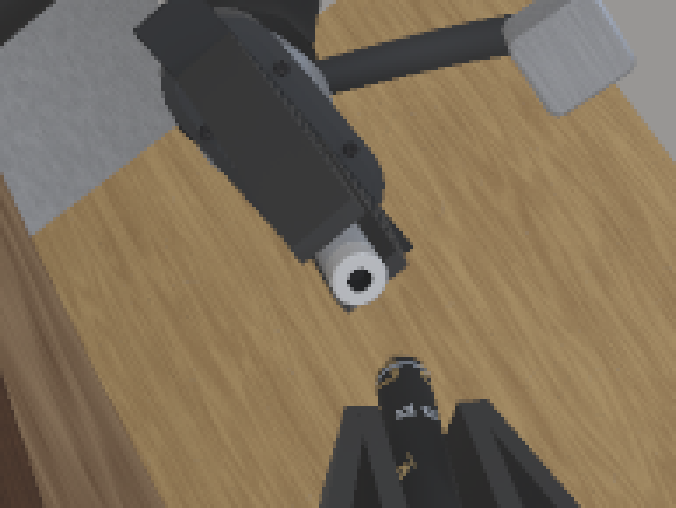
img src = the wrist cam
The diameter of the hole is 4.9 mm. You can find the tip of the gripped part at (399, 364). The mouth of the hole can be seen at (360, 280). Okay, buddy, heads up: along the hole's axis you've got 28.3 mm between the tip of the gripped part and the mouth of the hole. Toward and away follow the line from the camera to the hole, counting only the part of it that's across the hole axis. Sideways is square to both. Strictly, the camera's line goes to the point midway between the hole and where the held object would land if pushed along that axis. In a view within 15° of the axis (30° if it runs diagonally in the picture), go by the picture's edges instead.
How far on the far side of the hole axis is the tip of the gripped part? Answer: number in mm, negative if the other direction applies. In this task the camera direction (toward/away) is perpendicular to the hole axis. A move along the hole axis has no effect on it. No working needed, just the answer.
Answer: 2.1
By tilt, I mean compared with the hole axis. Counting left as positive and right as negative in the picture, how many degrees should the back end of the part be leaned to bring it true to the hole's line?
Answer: -8°
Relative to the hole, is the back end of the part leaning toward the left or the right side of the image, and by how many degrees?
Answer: Toward the left side, 8 degrees
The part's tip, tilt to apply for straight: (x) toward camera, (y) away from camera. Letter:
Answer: x
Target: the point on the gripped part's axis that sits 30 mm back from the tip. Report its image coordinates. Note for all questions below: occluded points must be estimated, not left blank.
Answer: (420, 473)
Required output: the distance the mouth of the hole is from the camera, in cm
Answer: 16.2 cm
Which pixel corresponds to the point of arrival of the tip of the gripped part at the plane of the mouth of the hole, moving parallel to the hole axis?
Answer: (358, 292)
